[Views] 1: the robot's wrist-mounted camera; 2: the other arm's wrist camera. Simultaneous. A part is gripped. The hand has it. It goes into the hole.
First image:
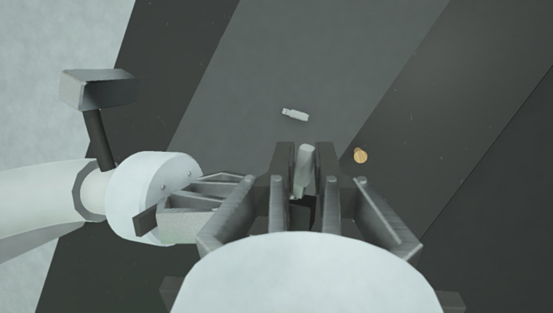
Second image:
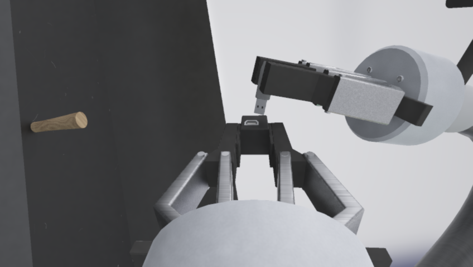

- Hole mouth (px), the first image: (292, 196)
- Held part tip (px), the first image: (298, 194)
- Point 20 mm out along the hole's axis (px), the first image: (293, 171)
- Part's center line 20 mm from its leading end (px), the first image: (302, 172)
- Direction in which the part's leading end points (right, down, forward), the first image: [-0.11, 0.85, 0.51]
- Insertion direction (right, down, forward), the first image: [-0.04, 0.96, 0.29]
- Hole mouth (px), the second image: (251, 122)
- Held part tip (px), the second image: (259, 113)
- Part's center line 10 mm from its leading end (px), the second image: (261, 101)
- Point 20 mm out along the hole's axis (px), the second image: (251, 97)
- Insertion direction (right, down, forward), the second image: [0.04, 0.92, 0.40]
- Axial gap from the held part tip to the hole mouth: 5.3 mm
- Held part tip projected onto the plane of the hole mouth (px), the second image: (259, 119)
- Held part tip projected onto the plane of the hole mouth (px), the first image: (297, 201)
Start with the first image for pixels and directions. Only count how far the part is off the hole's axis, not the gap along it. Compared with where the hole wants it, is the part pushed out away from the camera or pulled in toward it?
Pulled in
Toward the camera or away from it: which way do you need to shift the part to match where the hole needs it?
Away
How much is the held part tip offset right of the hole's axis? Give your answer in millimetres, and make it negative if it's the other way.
+4.5
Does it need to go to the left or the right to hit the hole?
left
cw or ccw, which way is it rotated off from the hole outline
cw
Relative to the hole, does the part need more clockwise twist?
No.
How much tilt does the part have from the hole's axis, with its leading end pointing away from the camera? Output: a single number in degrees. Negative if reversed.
+14
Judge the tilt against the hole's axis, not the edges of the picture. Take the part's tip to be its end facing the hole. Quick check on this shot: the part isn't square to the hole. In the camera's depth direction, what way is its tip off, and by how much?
Away from the camera, 14°
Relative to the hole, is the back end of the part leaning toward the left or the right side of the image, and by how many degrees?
Toward the right side, 5 degrees
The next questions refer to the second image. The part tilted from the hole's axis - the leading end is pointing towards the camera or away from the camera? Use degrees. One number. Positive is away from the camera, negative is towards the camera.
-9
